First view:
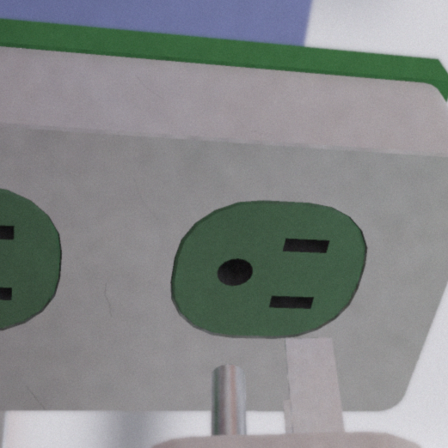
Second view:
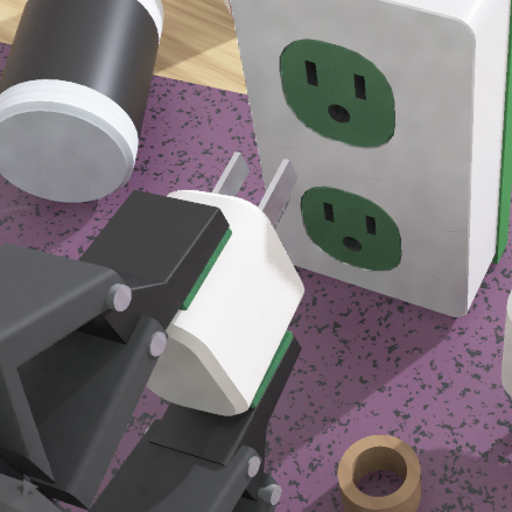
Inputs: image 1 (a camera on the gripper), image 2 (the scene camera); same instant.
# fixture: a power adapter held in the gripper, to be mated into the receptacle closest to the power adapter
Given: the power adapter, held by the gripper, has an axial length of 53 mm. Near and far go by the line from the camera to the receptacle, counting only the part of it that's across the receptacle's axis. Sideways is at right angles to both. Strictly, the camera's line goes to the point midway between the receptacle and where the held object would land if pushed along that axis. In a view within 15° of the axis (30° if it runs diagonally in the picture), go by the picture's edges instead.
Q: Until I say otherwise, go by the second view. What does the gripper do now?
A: Tilt the power adapter's tail end 5.0° left and 3.8° to the near side, pivoting on its leading end. Roll it 10.0° clockwise, as seen from its tail end. Move the power adapter 1.5 mm right and 6.4 mm to the near side. Then slide it straight in.

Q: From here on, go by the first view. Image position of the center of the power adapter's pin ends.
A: (269, 372)

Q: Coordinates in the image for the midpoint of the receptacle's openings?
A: (269, 273)

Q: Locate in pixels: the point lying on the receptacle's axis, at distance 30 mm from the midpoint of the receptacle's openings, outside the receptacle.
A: (302, 417)

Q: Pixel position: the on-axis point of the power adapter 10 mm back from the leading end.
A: (273, 432)

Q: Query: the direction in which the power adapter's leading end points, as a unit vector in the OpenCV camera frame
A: [-0.03, -0.57, 0.82]

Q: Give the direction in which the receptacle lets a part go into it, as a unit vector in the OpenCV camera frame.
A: [-0.14, -0.54, 0.83]

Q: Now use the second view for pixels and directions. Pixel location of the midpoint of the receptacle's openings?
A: (337, 96)

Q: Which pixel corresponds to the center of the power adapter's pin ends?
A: (274, 177)

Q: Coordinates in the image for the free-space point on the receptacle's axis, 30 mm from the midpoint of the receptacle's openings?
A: (280, 181)

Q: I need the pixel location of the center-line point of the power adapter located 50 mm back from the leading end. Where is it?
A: (176, 360)

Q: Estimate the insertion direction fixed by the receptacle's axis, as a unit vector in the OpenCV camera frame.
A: [0.36, -0.72, 0.59]

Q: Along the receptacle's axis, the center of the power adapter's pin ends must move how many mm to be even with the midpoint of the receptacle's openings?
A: 25.8 mm

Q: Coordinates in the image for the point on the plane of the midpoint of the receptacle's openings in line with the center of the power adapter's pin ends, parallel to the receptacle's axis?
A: (322, 106)

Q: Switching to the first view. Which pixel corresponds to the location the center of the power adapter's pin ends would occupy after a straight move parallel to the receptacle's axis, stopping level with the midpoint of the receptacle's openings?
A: (245, 252)

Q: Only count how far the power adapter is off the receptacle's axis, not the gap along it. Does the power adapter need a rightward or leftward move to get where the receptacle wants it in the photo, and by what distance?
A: Rightward, 3.2 mm
